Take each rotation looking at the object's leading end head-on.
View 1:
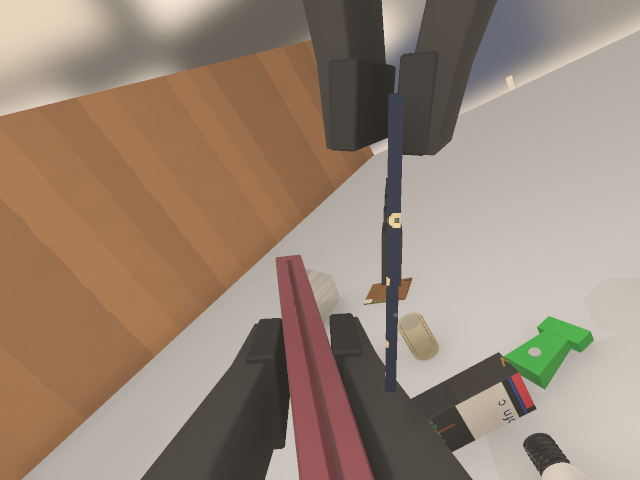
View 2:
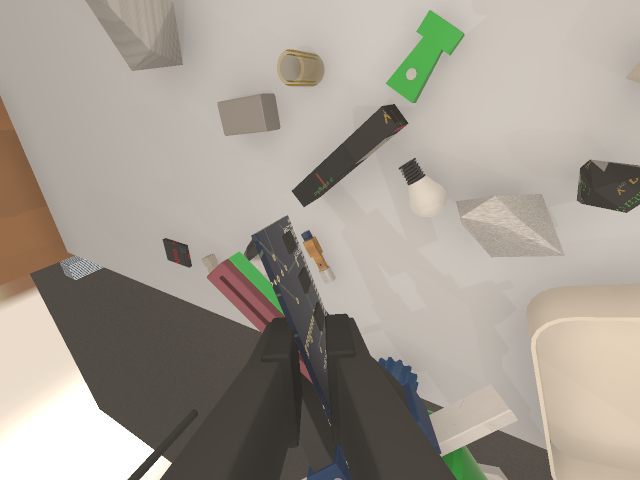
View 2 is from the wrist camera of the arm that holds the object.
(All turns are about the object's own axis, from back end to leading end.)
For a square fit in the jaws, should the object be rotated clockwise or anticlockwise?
anticlockwise
